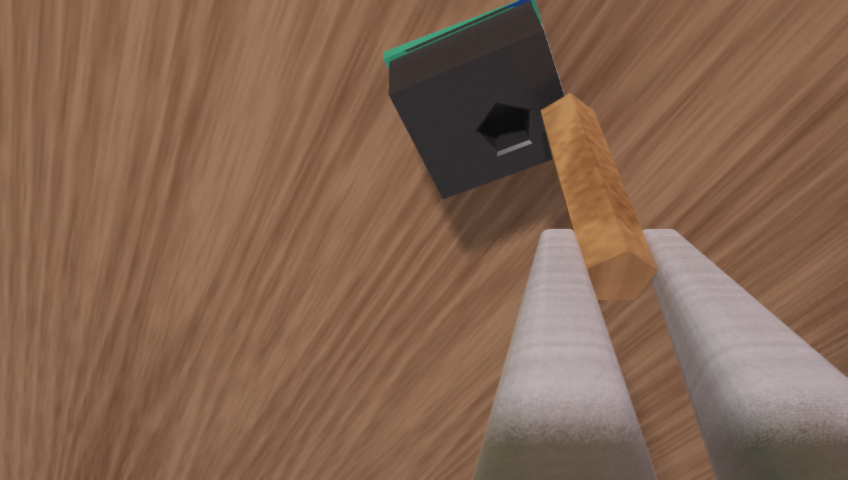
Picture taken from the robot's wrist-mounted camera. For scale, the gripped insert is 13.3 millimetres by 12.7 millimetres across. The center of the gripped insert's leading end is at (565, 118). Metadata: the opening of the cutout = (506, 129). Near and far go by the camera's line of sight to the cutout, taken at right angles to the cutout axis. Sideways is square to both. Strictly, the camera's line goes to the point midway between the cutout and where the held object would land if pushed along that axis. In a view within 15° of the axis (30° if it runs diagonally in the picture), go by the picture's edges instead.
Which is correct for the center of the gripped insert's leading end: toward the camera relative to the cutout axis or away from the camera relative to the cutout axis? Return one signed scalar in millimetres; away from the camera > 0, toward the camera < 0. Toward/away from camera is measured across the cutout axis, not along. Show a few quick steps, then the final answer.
Tip at (565, 118), cutout at (506, 129)
Gap along the axis ≈ 5.7 mm
Pushed straight in, it lands at (561, 107)
Its miss has a component of 1.9 px toward the camera
Scale that way ≈ 3.26 px/mm
Offset = 1.9 / 3.26 = 0.6 mm
Answer: -0.6

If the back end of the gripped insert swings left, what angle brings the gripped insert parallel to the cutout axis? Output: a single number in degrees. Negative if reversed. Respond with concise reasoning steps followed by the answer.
Tip at (565, 118)
50 mm back along its center line: (610, 251)
If it were straight, that would be at (620, 248)
The difference has a component of 10.6 px left
At about 5.39 px/mm, that's 10.6 / 5.39 = 2.0 mm
Its back end leans asin(2.0 / 50) = 2° that way, so its tip points right
Answer: -2

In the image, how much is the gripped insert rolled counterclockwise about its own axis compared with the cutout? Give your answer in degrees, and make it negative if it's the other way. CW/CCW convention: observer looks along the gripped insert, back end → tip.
-23
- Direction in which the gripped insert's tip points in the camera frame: [0.00, -0.66, 0.75]
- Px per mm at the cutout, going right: 3.8
